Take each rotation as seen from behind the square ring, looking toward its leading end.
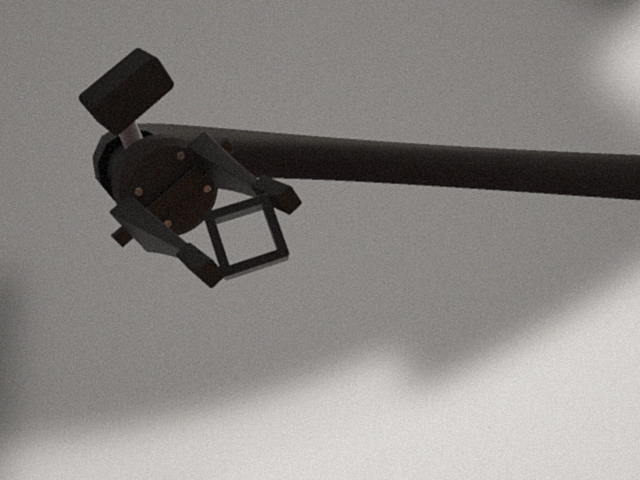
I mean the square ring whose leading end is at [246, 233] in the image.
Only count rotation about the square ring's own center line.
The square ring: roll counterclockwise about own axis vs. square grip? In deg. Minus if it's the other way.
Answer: 26
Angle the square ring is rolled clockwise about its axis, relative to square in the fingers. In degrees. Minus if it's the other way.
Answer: -26
